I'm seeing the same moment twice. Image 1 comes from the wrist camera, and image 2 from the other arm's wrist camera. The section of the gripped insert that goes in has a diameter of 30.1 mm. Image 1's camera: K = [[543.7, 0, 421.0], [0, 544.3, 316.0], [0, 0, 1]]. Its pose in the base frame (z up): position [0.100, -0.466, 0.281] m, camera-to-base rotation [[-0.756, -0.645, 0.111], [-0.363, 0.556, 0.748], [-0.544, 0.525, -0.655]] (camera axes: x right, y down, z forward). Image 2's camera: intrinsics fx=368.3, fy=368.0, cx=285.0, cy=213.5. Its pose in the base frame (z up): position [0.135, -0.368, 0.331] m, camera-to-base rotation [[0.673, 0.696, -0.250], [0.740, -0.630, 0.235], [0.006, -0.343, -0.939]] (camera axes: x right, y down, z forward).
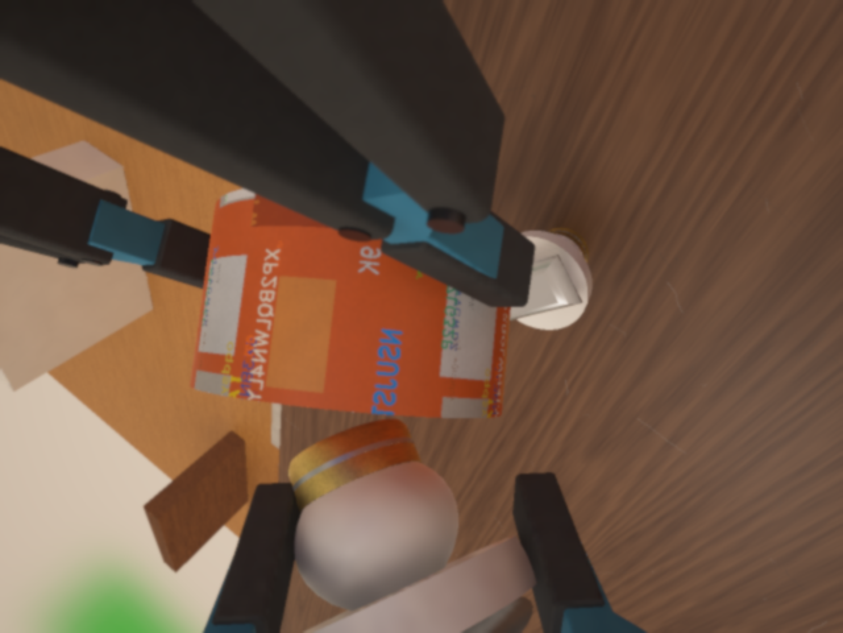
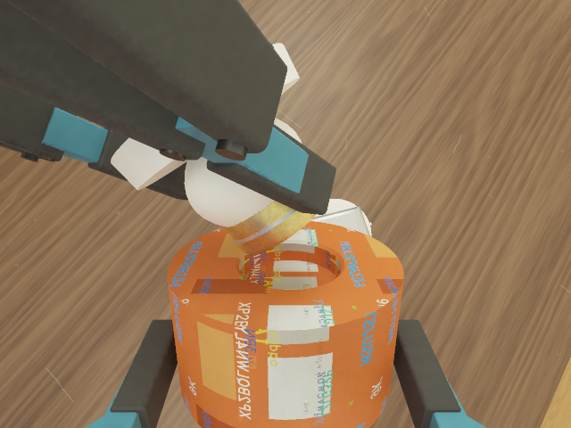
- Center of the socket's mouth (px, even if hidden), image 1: [341, 397]
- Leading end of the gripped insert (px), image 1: [347, 445]
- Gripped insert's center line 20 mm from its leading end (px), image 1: [376, 526]
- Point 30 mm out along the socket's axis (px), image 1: [327, 523]
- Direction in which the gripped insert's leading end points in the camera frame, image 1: [-0.39, -0.84, 0.38]
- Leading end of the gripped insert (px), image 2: [283, 226]
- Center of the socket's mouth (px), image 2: [290, 261]
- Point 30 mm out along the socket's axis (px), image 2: [290, 168]
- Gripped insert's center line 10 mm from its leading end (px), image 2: [265, 200]
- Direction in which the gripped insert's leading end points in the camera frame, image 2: [0.56, 0.80, 0.22]
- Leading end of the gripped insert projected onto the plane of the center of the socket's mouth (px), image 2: [284, 258]
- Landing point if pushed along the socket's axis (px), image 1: [352, 398]

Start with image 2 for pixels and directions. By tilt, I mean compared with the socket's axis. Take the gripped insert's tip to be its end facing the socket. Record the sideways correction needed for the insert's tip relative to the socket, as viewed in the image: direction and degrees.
Left, 34°

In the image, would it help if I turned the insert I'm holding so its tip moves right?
No

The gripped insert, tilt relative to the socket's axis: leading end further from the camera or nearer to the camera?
Nearer

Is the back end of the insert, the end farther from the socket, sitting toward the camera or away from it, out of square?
Away from it

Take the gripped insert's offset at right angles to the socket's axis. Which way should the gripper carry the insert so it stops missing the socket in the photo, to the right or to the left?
It should carry it to the right.

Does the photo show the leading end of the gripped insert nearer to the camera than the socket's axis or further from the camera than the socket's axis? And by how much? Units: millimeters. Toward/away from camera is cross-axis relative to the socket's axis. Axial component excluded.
2 mm further

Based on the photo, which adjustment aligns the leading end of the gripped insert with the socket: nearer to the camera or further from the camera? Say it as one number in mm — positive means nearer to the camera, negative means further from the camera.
2
